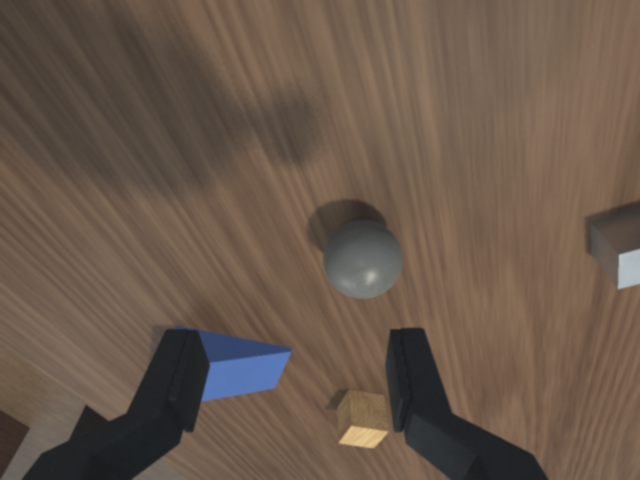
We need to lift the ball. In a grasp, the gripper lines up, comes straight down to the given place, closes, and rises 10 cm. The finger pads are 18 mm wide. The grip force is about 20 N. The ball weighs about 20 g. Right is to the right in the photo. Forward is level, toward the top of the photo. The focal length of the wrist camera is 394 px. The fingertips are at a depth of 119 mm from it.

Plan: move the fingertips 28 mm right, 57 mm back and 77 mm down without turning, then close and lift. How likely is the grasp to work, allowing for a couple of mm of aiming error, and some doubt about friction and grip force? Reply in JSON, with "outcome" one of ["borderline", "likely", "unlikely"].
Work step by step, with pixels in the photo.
Open fingertips: (308, 291) and (409, 290)
Their height above the table: 21 mm
Way in: clear.
The fingers overlap it by 13 mm from their tips.
They only catch its edge, so the first finger pushes it aside.
Answer: {"outcome": "unlikely"}
